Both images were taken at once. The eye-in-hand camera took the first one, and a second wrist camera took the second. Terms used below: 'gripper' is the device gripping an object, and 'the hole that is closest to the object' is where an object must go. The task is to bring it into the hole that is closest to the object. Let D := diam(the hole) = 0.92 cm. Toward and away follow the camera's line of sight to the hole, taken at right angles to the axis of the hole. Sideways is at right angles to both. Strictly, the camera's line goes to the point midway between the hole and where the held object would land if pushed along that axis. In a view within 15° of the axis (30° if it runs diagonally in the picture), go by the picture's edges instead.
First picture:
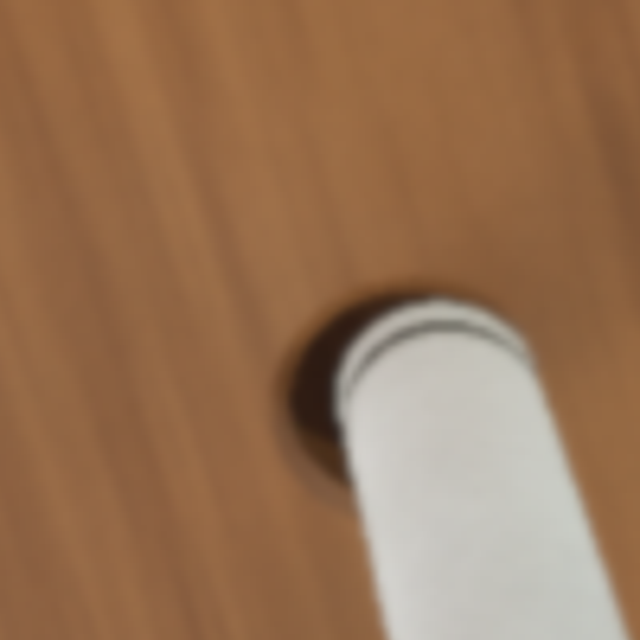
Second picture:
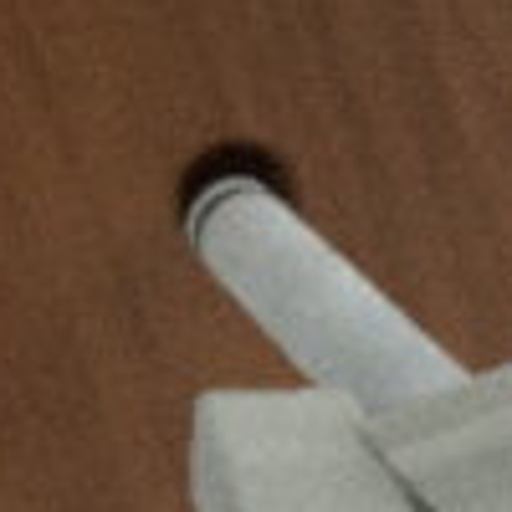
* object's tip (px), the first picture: (437, 393)
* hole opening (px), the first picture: (405, 402)
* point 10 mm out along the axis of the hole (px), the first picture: (453, 489)
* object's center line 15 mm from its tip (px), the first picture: (475, 530)
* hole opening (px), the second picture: (236, 200)
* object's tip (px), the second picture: (233, 224)
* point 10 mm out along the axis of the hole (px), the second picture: (265, 241)
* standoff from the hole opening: 2.3 mm
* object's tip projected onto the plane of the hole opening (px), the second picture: (226, 214)
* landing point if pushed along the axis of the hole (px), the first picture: (426, 374)
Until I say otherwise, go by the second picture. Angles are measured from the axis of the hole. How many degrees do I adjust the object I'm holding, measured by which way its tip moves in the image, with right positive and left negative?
5°
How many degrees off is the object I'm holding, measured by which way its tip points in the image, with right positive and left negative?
-5°
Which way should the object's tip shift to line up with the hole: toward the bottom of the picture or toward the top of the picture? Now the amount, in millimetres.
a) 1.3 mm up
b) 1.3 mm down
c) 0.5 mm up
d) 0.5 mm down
a
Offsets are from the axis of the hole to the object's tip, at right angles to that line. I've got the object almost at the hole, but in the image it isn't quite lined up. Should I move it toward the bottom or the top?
top
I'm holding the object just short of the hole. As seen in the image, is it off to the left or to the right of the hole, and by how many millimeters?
To the left, 0.7 mm
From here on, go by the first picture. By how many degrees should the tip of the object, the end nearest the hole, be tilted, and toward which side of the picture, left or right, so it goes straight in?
5° to the left
